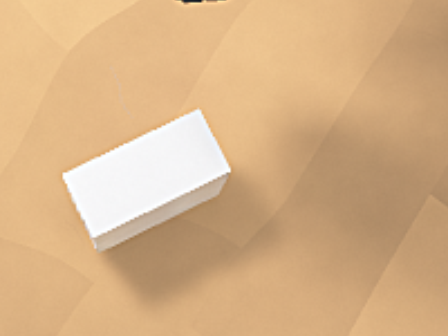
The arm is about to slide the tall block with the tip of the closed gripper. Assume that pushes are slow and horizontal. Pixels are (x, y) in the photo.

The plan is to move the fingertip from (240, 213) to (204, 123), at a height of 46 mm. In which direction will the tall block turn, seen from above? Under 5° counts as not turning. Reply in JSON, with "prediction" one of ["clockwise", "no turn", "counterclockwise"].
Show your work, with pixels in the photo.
In the photo, it goes mostly up.
The center of mass is at (145, 185). Projected to the push's height, it's at (146, 180).
The push's line passes right of the center of mass.
Pushing up, right of the center of mass, turns it counterclockwise.
Answer: {"prediction": "counterclockwise"}
